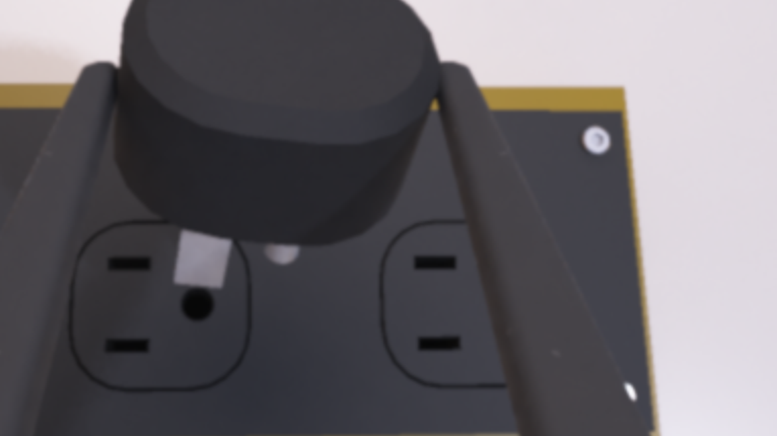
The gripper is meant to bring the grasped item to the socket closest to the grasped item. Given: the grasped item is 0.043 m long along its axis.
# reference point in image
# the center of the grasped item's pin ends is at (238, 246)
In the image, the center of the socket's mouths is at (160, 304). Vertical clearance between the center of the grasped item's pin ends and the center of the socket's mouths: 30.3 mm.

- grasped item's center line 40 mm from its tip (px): (283, 41)
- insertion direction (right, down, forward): [-0.06, 0.30, 0.95]
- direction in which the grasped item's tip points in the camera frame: [-0.15, 0.72, 0.68]
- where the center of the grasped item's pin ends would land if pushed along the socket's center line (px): (232, 266)
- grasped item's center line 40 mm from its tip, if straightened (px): (250, 205)

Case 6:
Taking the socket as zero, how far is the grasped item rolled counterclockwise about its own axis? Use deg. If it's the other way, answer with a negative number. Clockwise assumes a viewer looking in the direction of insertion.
-4.9

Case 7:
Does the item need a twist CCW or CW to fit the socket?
It needs a 4.9° twist CCW.

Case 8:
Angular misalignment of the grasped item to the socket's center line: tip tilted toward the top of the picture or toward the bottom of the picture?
down

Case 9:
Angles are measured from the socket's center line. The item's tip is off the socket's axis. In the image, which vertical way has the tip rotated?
Down

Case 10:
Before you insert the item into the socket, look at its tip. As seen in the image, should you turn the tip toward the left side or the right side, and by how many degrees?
The right side, 5.5 degrees

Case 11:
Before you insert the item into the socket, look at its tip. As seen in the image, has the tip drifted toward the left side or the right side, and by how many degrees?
The left side, 5.5 degrees

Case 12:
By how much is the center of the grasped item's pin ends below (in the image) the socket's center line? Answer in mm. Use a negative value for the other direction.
-6.0
